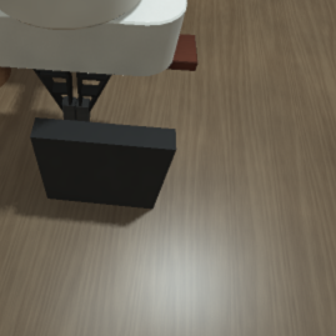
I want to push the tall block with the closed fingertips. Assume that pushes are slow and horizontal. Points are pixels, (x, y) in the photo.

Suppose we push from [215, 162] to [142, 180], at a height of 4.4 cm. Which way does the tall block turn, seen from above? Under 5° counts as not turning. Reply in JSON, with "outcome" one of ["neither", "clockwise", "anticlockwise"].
{"outcome": "clockwise"}
